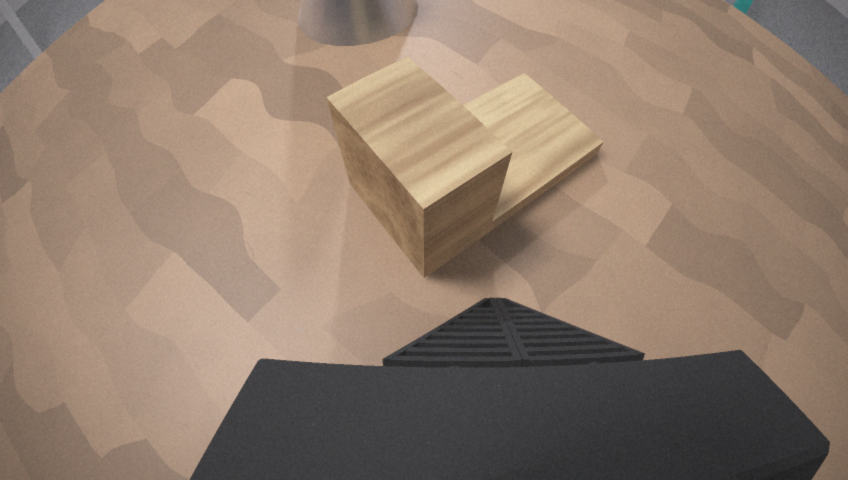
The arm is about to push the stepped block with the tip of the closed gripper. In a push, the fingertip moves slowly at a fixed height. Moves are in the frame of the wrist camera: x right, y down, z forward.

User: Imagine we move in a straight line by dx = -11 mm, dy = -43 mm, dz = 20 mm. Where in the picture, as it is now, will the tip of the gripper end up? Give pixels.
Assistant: (458, 199)

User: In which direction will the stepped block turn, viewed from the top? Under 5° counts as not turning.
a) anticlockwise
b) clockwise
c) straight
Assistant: c
